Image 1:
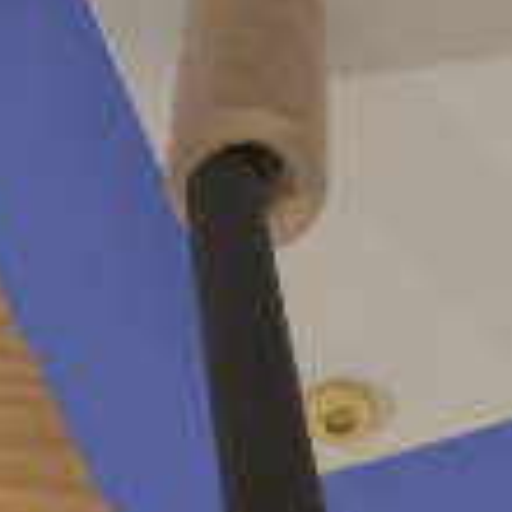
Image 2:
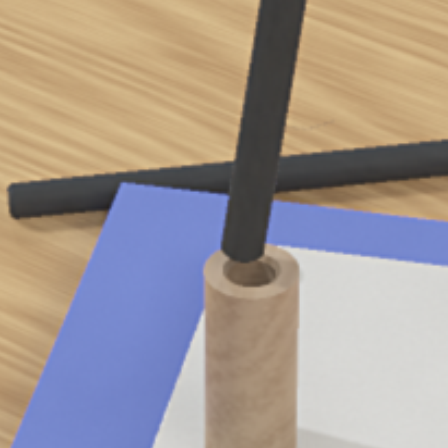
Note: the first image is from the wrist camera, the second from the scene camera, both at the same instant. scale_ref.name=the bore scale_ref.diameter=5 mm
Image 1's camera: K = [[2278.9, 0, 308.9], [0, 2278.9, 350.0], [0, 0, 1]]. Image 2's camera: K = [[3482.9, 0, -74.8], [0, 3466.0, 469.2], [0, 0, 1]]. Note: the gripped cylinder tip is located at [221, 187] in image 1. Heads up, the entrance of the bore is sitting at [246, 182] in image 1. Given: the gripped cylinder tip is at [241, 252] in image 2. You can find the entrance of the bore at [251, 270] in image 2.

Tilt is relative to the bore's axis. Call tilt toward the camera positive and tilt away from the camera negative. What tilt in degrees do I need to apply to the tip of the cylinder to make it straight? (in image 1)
+5.5°
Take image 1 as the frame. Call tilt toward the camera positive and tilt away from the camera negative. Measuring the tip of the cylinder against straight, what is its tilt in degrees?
-5.5°
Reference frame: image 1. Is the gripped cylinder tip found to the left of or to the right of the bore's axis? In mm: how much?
left, 1.5 mm
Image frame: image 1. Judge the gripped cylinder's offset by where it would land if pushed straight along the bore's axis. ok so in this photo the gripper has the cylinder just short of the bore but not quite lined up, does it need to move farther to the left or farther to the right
farther to the right
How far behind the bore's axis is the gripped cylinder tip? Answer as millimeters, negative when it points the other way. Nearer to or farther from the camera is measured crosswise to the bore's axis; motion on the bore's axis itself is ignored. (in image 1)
-0.3
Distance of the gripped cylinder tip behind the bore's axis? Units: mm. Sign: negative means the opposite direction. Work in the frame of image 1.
-0.3
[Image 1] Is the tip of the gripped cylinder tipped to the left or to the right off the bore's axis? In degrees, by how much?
left, 5.2°
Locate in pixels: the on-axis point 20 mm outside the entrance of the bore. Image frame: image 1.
[237, 360]
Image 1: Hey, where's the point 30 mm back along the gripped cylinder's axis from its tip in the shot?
[260, 430]
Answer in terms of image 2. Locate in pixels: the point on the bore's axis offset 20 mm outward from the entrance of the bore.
[252, 108]
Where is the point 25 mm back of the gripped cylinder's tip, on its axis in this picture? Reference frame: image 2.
[275, 46]
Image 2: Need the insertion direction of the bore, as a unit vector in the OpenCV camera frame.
[0.05, 0.77, 0.64]
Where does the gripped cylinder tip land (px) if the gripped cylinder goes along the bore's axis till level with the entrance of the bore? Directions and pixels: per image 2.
[241, 263]
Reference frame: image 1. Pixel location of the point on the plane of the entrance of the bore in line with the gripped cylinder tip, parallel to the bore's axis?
[222, 176]
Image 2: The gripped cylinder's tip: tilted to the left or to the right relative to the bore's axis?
left
